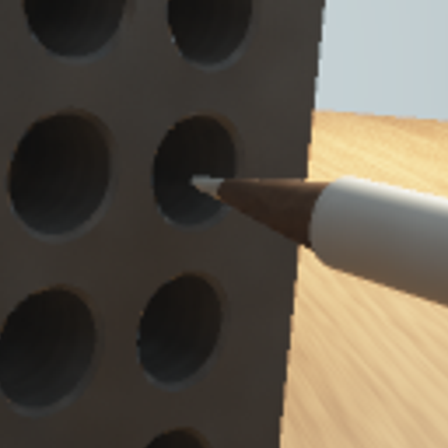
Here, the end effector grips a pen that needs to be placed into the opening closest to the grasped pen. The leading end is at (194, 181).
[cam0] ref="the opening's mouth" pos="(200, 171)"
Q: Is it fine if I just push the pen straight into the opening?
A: Yes. It's lined up and straight, so slide it straight in.
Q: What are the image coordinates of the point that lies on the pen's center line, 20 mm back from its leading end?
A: (305, 212)
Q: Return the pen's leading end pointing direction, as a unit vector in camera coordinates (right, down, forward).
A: [-0.55, -0.10, 0.83]
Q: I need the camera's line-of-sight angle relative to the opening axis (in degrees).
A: 43
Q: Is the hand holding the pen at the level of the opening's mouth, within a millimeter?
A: yes
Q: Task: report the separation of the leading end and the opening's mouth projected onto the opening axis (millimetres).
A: 0.2
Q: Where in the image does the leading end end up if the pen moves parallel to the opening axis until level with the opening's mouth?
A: (193, 180)
